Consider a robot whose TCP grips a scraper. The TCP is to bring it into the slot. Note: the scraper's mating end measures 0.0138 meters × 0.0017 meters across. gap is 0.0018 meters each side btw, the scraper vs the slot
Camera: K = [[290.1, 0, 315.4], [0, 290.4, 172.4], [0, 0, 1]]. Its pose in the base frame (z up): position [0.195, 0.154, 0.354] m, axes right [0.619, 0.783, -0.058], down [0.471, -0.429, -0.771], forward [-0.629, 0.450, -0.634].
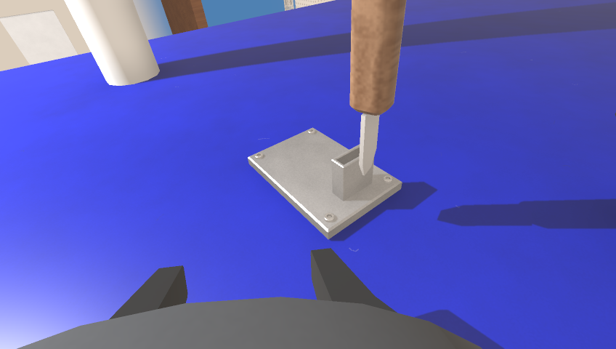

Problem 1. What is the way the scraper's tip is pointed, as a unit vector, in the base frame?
[0.00, 0.00, -1.00]

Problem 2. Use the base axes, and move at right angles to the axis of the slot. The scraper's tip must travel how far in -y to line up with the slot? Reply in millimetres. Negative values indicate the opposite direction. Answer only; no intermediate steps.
-5.3

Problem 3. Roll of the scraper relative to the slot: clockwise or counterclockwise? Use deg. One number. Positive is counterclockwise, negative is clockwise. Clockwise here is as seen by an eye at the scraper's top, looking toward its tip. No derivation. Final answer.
19

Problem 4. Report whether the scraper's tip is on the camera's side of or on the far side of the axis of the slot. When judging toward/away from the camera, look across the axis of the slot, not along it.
camera's side

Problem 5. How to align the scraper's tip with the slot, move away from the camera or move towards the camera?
away

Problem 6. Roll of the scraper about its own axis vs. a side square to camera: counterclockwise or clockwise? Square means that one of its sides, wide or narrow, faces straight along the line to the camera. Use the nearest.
clockwise

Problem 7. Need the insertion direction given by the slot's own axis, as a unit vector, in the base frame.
[0.00, 0.00, -1.00]

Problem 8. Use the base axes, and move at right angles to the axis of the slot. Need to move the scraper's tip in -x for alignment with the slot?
yes

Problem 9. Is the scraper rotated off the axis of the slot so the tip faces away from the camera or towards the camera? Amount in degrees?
0°
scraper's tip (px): [366, 170]
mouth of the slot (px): [353, 154]
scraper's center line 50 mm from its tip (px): [375, 53]
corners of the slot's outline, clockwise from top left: [336, 159], [362, 144], [370, 149], [343, 164]
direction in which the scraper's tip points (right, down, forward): [0.06, 0.77, 0.63]
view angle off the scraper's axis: 51°
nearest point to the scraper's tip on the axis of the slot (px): [353, 152]
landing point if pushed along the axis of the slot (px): [366, 172]
